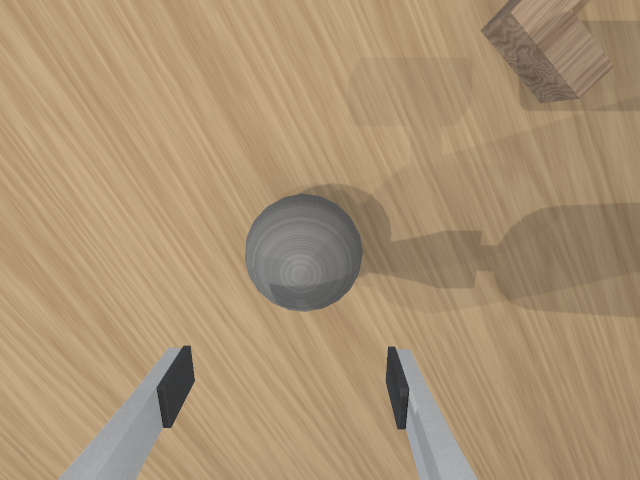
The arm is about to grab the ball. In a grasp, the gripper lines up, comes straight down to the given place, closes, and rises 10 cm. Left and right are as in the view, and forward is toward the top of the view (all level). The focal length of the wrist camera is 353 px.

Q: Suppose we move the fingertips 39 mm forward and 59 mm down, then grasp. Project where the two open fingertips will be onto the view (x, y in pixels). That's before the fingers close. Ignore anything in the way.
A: (231, 202) and (368, 203)

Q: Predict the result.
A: It slips out as the fingers close.

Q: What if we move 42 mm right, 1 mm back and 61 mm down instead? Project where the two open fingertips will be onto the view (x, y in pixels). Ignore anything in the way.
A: (326, 284) and (453, 284)

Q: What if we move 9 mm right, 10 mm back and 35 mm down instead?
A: (248, 329) and (393, 330)

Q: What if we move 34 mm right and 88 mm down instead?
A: (310, 261) and (420, 262)

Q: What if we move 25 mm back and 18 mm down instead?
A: (216, 389) and (374, 390)

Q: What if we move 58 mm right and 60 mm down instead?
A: (360, 283) and (488, 283)

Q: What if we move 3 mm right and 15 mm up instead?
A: (183, 398) and (406, 400)

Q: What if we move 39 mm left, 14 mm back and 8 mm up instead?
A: (59, 417) and (257, 418)
